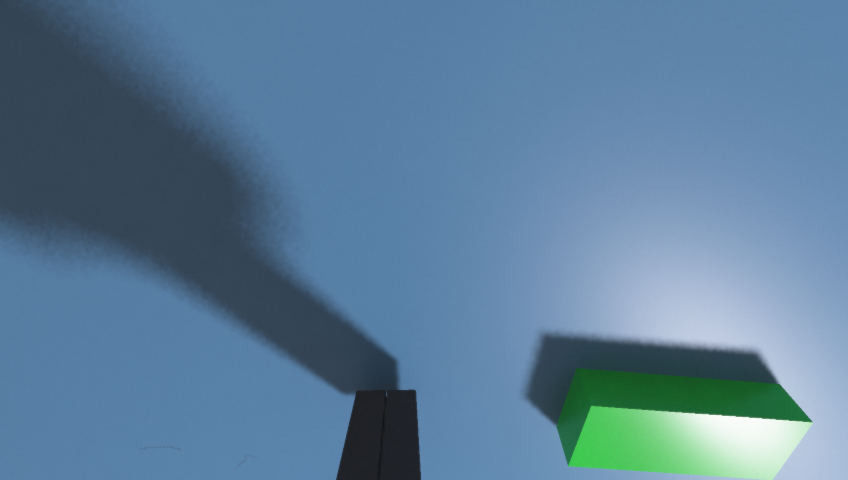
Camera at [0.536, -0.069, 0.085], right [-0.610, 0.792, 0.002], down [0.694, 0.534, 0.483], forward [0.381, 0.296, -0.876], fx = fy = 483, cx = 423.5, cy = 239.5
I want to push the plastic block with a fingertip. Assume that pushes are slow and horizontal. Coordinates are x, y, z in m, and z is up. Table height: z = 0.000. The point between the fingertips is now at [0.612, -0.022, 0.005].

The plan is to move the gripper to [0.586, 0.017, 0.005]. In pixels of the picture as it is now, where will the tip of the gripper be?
[583, 416]

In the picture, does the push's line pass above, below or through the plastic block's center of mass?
Through it

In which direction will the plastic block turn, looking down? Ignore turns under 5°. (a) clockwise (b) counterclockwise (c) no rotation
c

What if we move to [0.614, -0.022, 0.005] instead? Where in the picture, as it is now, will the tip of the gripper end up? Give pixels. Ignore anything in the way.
[380, 413]

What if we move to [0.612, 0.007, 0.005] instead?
[481, 457]

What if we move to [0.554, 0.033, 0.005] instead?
[739, 369]

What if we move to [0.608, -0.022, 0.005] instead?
[397, 397]

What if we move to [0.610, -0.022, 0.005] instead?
[391, 403]

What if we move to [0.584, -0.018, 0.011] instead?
[480, 364]
